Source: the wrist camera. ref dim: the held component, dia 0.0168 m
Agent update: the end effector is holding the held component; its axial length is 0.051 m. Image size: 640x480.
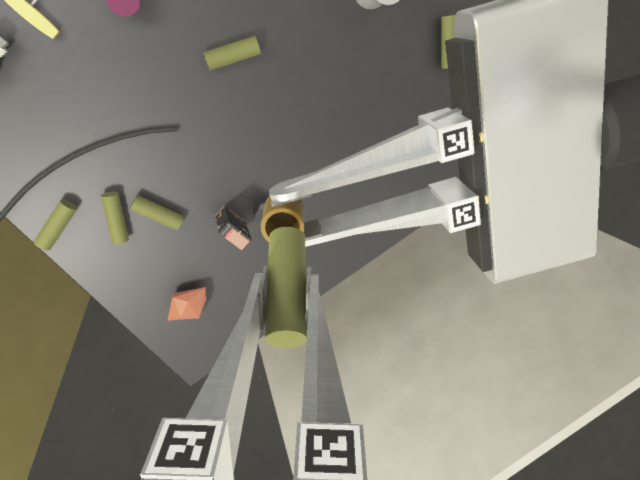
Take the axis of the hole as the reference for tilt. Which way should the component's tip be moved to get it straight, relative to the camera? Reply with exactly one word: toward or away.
away
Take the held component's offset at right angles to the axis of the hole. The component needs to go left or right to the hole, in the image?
Left
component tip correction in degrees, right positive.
2.7
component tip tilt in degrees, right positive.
-2.7
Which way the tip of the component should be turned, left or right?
It should be turned to the right.
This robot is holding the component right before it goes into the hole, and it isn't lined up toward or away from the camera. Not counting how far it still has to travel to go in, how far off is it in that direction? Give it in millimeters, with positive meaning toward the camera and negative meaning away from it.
+3.5 mm
